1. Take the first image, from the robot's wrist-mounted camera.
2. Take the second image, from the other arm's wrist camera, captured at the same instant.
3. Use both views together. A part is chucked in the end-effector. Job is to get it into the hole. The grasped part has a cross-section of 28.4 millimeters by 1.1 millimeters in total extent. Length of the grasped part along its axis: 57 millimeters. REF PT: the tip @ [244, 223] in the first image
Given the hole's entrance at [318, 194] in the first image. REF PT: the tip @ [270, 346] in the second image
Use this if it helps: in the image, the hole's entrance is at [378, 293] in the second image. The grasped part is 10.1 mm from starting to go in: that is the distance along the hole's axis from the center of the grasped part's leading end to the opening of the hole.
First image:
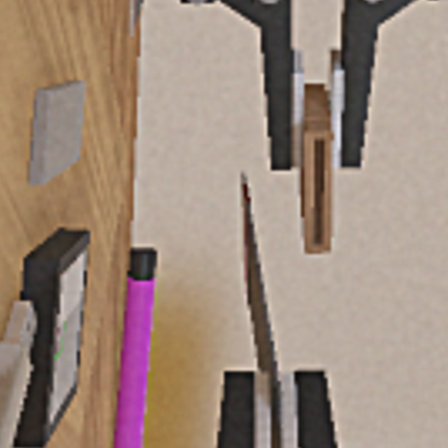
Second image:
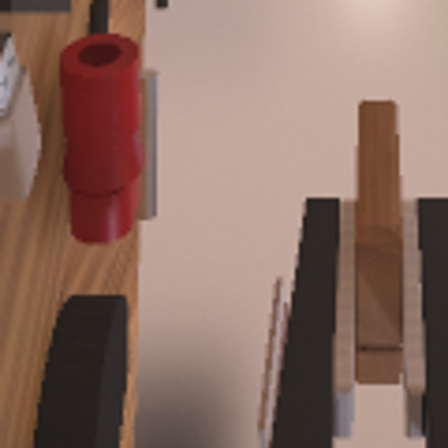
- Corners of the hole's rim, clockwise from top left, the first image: [313, 139], [324, 139], [322, 246], [313, 246]
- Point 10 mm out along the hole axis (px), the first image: [321, 221]
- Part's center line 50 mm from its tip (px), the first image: [275, 421]
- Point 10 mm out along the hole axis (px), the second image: [378, 347]
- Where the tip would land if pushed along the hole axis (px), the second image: [269, 292]
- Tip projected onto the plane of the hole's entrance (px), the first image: [245, 196]
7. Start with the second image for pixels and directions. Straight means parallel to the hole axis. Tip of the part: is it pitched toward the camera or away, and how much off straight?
Toward, 3°
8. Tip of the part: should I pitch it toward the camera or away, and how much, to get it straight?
Away, 3°
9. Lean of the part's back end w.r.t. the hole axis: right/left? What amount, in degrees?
Right, 7°
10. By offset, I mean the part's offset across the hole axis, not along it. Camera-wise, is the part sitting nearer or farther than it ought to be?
farther
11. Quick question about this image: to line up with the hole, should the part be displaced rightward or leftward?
It should be displaced rightward.
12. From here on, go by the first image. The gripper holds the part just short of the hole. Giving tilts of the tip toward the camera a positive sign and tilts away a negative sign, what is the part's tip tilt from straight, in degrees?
+4°
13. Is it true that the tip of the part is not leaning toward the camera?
No
